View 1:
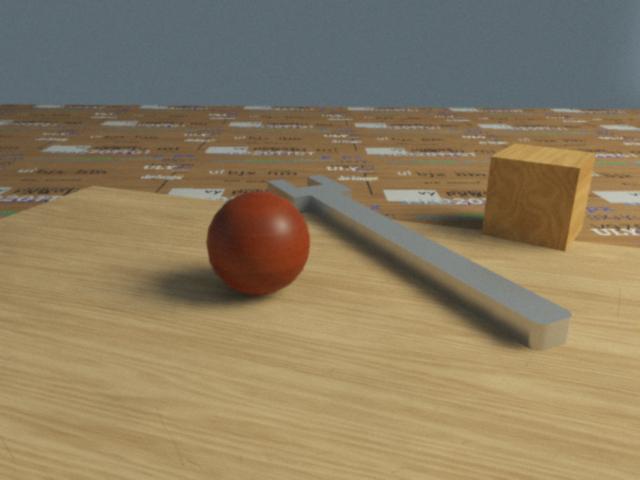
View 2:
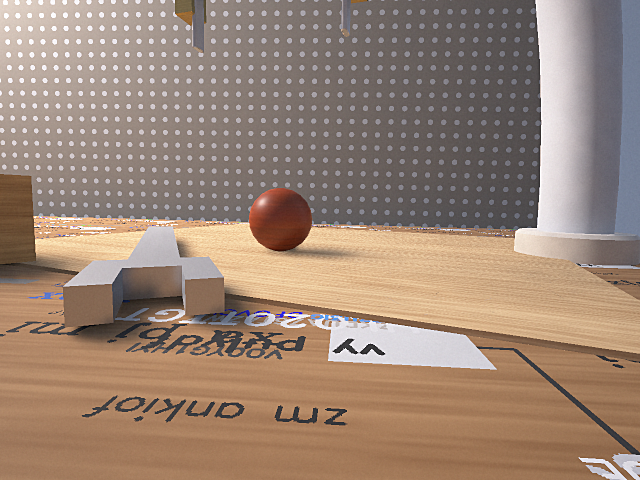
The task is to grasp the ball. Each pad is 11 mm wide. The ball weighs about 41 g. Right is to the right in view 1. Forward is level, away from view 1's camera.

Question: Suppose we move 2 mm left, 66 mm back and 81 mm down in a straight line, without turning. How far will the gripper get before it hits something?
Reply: All the way
